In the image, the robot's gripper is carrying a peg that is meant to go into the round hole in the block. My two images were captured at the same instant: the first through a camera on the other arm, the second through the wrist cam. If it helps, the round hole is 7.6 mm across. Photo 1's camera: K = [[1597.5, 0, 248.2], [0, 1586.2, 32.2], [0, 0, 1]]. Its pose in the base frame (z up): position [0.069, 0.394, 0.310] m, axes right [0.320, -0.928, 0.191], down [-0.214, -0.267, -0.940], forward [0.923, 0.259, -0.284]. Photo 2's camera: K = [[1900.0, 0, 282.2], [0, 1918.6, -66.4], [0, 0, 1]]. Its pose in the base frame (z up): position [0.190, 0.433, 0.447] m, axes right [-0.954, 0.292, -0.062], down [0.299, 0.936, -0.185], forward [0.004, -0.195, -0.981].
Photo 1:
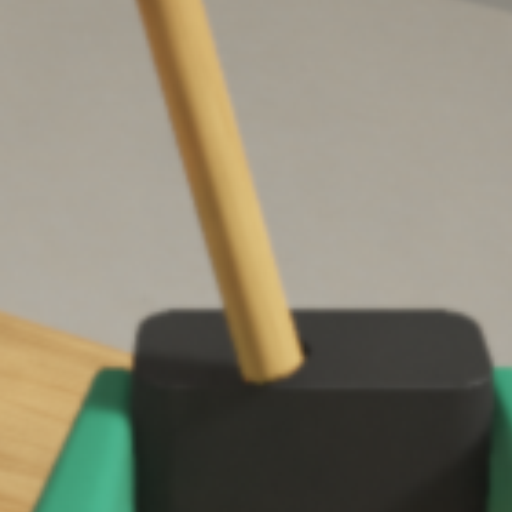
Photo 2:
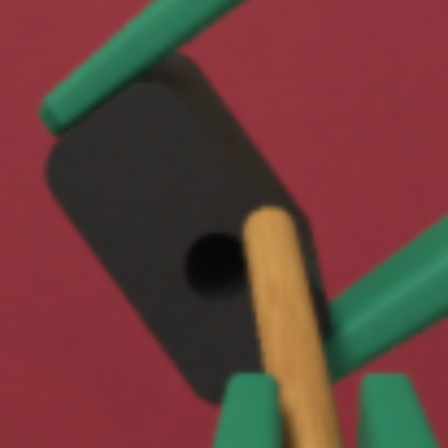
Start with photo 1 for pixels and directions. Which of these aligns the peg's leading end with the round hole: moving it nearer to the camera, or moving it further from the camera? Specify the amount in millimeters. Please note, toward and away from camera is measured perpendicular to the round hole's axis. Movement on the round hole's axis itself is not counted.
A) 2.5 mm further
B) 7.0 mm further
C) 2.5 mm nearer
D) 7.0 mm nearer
B

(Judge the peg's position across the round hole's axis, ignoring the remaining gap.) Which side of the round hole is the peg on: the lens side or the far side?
the lens side

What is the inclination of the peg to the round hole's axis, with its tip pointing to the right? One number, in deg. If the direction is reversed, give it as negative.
15

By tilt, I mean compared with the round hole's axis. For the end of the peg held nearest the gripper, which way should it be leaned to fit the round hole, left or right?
right

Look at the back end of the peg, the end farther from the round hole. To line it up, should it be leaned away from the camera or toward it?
Toward it

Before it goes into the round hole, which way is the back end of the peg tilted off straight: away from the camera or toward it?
The back end is tilted 6° away from the camera.

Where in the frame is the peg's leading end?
(273,371)

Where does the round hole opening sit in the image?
(271,350)

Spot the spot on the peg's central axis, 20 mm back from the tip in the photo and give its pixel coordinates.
(217,173)

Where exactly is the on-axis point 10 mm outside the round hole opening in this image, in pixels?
(272,256)

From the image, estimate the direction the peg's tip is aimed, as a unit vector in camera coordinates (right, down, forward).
[0.26, 0.96, 0.14]

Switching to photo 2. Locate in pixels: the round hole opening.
(218,266)

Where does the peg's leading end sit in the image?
(269,230)

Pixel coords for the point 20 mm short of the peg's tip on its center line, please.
(285,314)

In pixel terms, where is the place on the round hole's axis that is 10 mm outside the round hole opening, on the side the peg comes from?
(216,282)

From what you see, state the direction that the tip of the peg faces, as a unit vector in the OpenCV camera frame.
[-0.09, -0.27, 0.96]

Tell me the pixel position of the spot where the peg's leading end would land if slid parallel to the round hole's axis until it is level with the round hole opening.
(269,228)

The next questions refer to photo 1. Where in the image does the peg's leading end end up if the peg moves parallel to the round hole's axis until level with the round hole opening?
(273,383)

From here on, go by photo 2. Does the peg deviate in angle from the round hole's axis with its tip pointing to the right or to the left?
left

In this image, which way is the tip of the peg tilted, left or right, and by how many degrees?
Left, 4 degrees
